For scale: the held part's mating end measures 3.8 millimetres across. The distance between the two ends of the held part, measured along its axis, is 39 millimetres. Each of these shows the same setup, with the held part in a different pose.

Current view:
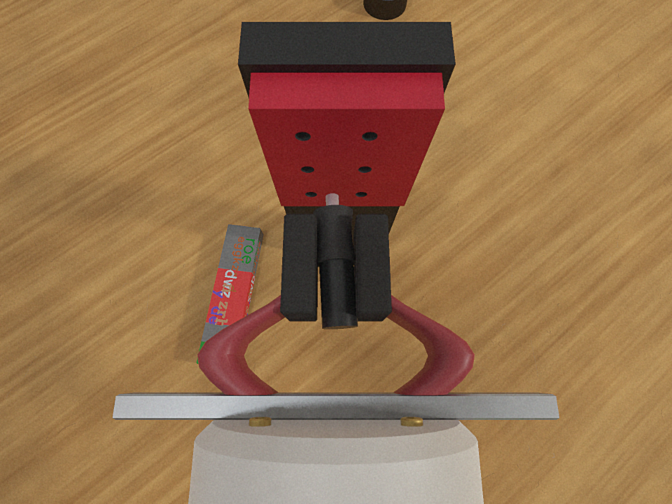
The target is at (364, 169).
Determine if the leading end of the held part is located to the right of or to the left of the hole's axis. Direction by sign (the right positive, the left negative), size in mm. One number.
-10

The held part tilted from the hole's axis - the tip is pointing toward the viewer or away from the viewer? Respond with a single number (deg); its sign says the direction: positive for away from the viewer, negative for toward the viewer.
-1
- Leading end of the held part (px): (332, 196)
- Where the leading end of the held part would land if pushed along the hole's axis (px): (332, 170)

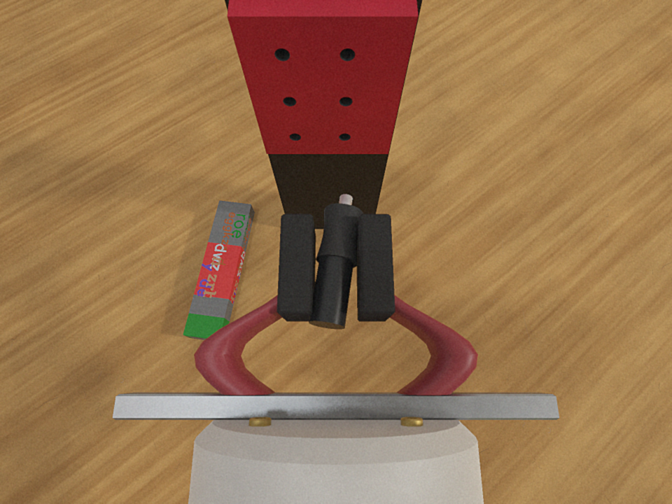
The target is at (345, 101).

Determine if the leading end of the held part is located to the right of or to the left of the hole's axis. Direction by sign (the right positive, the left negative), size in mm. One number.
0

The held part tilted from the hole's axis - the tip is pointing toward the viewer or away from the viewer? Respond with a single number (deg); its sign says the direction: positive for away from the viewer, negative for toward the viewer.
0
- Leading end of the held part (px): (346, 197)
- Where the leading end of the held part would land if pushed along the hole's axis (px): (345, 117)

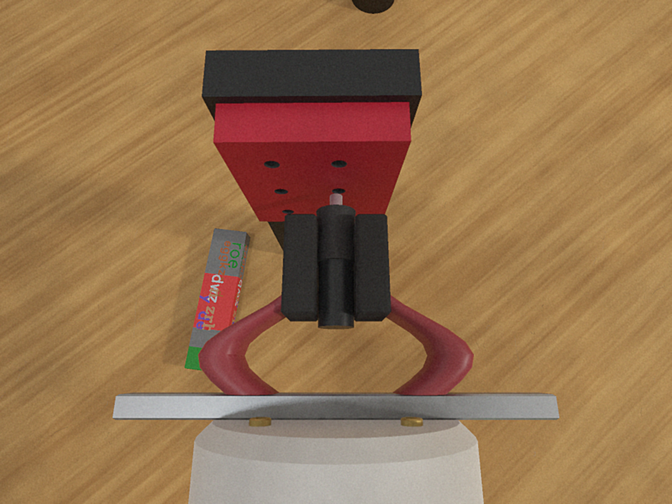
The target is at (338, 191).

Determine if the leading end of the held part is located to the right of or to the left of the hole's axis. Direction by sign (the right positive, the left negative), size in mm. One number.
-1

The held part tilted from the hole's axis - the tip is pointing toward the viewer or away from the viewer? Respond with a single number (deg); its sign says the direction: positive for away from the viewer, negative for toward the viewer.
2
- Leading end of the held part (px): (336, 196)
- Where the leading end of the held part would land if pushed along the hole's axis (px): (335, 189)
